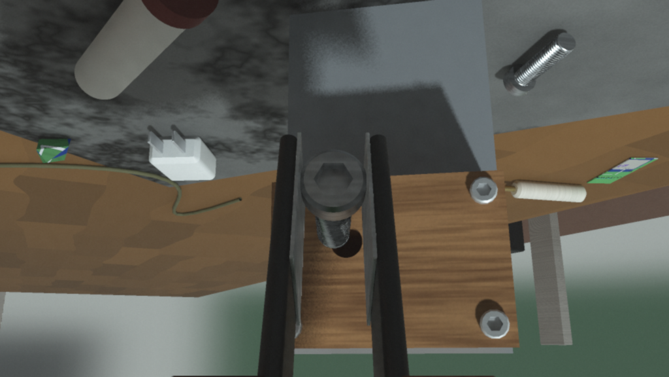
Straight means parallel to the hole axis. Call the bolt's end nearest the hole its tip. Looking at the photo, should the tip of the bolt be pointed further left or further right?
It should be pointed further right.
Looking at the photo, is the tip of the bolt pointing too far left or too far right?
It's pointing too far left.
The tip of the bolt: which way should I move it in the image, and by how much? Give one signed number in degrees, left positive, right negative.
-9°
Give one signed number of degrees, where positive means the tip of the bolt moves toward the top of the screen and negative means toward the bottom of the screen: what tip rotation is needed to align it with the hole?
6
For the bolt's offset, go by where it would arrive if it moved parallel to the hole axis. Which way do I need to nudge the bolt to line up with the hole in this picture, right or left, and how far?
Right, 1.4 mm
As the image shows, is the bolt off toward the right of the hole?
No
